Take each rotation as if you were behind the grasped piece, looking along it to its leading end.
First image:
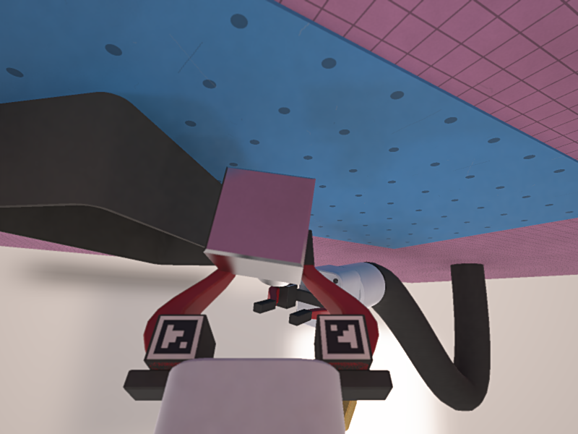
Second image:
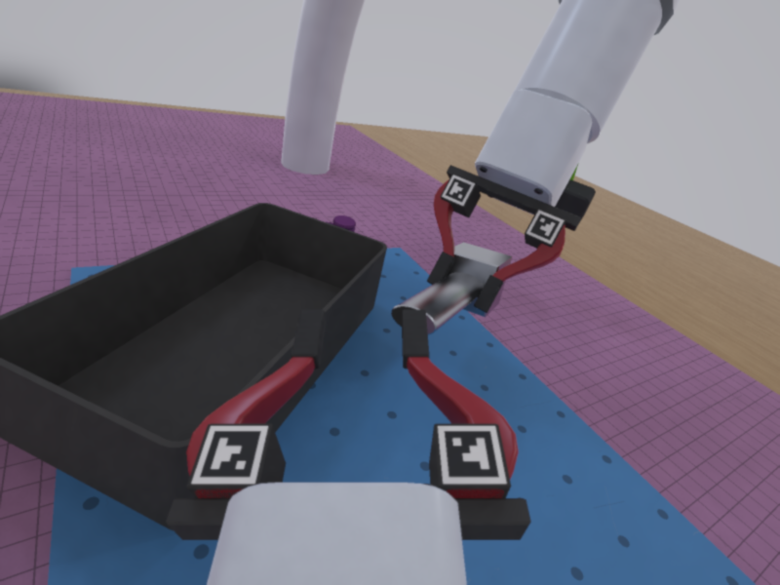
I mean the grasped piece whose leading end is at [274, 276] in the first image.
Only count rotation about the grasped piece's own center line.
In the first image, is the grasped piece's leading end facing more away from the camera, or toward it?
away
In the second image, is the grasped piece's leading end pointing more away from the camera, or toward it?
toward
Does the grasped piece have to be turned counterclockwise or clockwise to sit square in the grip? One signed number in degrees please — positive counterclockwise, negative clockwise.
9
